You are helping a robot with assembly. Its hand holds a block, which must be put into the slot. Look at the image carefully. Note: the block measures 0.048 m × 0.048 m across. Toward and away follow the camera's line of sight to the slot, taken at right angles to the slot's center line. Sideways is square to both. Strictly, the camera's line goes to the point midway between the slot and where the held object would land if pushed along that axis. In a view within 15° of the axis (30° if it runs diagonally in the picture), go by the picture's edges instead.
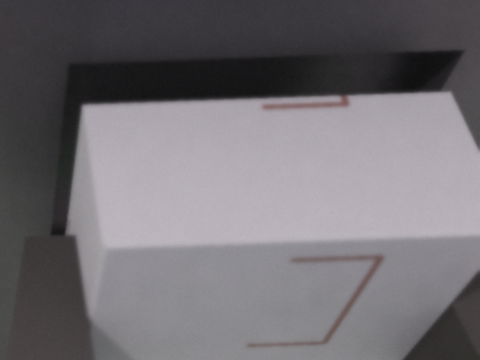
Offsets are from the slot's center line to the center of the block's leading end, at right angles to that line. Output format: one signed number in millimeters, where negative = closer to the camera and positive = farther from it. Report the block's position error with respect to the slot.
1.0

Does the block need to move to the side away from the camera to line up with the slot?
No

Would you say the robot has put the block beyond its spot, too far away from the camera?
Yes

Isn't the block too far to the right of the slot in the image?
No

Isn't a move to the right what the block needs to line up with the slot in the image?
Yes
